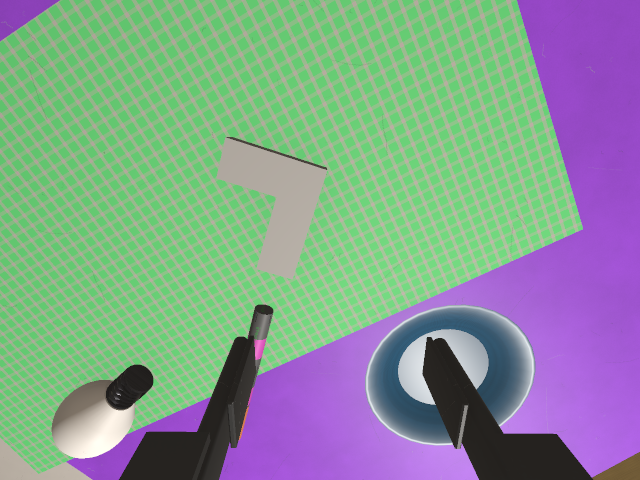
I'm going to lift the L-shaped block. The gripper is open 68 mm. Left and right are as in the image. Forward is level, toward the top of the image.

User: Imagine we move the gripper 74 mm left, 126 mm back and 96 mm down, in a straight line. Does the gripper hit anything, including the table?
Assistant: No
